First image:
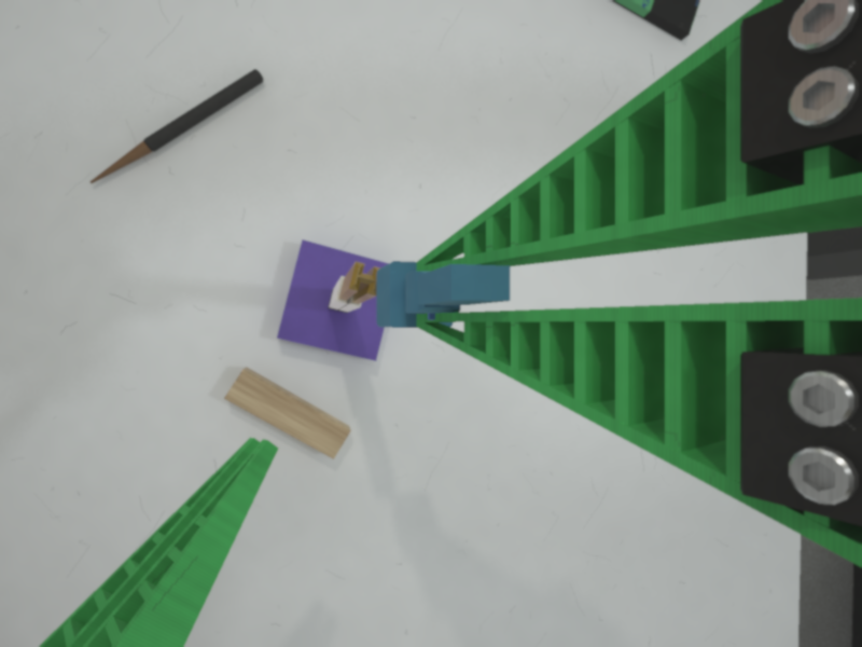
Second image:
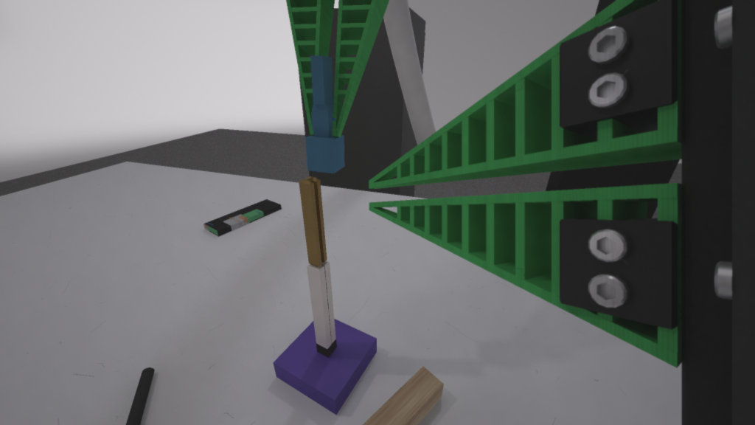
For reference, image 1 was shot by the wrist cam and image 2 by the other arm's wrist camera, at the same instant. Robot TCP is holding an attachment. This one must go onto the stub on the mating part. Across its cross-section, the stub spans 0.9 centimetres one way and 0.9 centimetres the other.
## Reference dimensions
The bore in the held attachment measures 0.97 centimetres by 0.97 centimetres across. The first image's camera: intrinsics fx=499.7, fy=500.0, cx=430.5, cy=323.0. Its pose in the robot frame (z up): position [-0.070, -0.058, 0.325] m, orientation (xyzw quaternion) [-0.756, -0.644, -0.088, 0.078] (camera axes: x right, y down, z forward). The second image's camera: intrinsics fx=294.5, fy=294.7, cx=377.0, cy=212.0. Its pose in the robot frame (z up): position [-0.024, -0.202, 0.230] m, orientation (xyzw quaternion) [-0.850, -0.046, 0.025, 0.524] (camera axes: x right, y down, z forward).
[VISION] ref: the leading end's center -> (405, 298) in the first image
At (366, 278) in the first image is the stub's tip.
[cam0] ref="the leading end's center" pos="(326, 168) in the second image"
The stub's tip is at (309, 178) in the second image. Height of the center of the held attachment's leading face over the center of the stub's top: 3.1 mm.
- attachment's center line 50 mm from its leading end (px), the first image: (460, 287)
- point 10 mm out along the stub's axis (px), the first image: (370, 275)
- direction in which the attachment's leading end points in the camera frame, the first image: [-0.29, 0.00, 0.96]
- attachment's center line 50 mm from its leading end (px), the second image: (322, 80)
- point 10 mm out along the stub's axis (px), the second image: (307, 162)
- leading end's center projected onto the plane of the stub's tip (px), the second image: (326, 173)
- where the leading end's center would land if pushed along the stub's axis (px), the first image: (403, 298)
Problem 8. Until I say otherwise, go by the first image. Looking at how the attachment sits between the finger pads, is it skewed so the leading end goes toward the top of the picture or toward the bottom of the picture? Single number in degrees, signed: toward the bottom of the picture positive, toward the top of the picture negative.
0
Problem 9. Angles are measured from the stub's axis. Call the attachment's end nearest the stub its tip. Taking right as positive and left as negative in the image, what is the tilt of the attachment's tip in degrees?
-3°
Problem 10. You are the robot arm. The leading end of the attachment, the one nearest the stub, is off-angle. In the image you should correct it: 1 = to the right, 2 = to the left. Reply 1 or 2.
1
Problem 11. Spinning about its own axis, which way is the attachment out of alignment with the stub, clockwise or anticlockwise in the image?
It's out anticlockwise.
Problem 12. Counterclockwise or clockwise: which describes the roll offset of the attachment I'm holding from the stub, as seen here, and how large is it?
Counterclockwise, 14°.
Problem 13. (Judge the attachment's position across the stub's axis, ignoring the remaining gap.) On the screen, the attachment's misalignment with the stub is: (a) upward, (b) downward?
(b) downward
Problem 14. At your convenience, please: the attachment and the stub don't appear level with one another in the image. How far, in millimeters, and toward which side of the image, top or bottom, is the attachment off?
Toward the bottom, 6 mm
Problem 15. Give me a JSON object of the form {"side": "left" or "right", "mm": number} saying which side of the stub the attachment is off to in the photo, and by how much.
{"side": "right", "mm": 12}
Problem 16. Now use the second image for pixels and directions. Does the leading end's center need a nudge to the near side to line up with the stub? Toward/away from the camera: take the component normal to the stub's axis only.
yes
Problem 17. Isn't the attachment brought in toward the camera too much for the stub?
No
